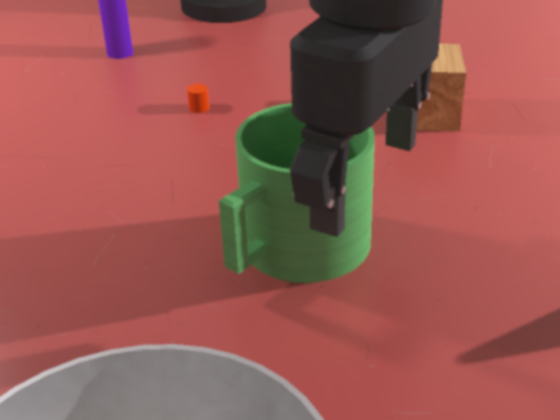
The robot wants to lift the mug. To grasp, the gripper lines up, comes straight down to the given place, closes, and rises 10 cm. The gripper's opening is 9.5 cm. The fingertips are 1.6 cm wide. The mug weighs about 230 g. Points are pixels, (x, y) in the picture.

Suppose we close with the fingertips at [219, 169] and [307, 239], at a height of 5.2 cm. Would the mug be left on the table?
No.
